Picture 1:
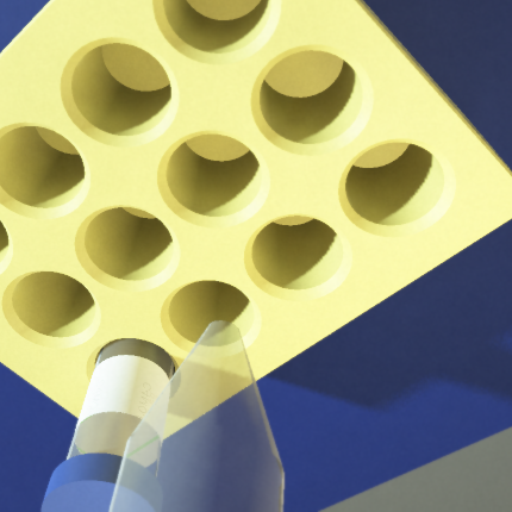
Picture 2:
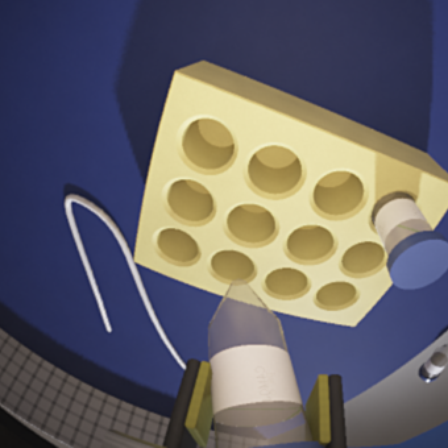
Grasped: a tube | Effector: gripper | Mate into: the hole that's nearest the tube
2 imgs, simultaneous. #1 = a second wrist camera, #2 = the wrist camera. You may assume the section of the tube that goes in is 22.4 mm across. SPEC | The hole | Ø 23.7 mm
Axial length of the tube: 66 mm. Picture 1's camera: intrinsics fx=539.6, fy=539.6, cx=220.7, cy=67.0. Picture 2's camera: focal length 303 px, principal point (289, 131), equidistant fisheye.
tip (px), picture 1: (223, 330)
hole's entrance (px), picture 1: (213, 181)
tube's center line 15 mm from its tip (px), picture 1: (209, 424)
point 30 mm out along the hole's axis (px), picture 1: (202, 267)
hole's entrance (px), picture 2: (250, 226)
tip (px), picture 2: (238, 284)
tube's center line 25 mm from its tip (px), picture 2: (246, 342)
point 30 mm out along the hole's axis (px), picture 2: (243, 270)
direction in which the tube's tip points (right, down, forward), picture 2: [-0.21, -0.32, 0.92]
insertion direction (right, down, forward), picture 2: [-0.01, -0.32, 0.95]
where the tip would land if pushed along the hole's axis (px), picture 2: (250, 217)
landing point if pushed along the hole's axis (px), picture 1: (232, 190)
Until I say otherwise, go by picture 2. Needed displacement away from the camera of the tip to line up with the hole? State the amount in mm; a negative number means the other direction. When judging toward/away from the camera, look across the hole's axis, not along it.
5.2
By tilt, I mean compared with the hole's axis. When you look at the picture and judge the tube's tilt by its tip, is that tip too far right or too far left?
The tip is too far left.
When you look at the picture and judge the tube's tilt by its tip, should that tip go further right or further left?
The tip should go further right.
